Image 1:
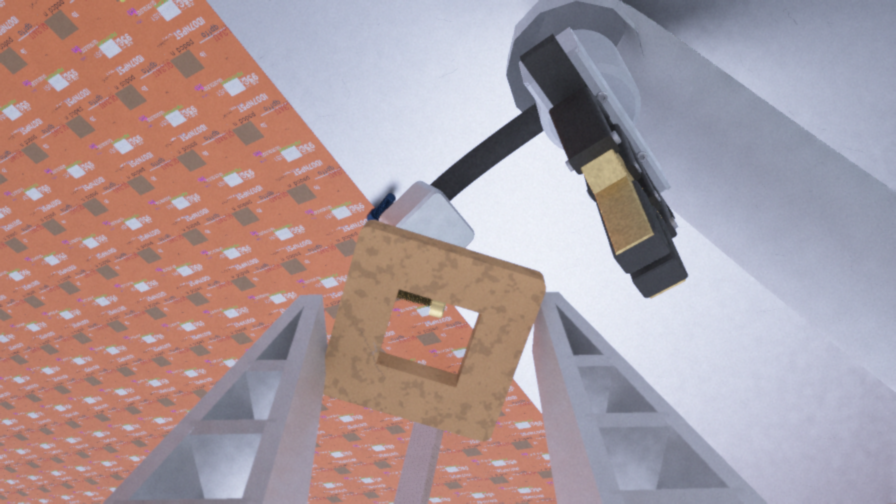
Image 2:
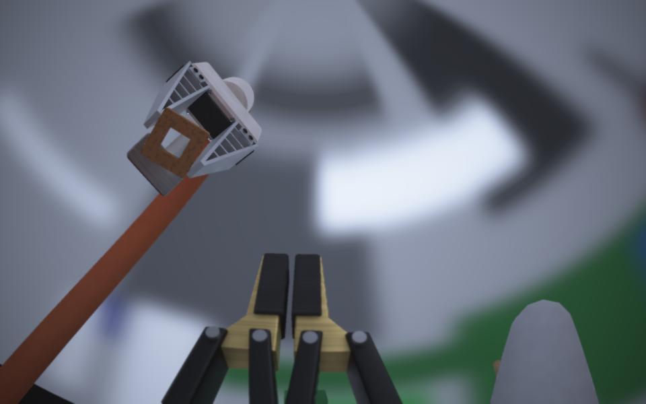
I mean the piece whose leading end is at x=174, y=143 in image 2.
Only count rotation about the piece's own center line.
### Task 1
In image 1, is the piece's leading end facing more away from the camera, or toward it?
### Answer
away
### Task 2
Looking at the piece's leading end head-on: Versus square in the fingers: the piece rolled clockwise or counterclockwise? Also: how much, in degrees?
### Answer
17° counterclockwise
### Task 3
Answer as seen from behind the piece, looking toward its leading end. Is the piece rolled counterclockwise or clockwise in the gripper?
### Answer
clockwise
